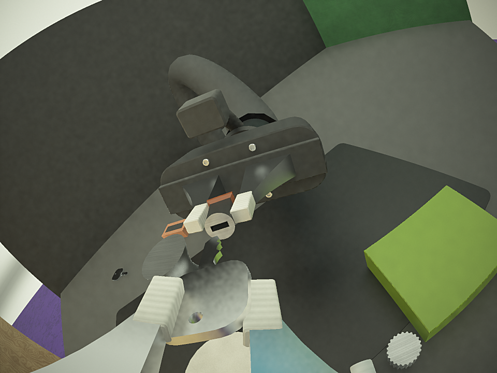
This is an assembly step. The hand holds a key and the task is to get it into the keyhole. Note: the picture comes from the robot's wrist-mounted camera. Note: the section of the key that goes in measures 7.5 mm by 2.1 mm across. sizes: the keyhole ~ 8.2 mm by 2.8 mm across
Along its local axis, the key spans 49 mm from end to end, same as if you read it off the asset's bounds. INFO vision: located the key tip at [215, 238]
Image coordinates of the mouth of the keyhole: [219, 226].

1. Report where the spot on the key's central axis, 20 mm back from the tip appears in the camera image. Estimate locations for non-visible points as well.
[209, 267]

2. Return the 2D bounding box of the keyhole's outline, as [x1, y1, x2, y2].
[210, 221, 229, 231]

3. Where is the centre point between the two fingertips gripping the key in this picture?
[213, 287]

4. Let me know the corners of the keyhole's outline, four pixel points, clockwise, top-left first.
[210, 226], [227, 221], [229, 226], [212, 231]

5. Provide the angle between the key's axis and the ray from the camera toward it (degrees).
29

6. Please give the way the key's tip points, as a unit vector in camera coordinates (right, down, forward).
[-0.02, -0.28, 0.96]

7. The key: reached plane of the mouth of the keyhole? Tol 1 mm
no

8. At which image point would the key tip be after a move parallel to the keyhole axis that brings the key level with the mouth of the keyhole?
[217, 225]

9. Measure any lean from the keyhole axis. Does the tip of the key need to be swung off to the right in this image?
No.

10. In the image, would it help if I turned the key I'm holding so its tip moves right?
No

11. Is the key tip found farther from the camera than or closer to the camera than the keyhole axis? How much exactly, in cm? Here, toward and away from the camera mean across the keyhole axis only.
0.06 cm closer

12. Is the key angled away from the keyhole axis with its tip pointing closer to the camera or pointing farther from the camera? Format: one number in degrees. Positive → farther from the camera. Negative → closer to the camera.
+2

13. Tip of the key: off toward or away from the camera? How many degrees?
Away, 2°

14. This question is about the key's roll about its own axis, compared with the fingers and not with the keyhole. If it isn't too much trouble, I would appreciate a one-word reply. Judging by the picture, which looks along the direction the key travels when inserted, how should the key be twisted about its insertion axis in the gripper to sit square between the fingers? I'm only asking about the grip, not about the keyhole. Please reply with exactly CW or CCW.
CW

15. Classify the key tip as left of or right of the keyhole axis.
left

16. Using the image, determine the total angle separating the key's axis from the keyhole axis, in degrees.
3
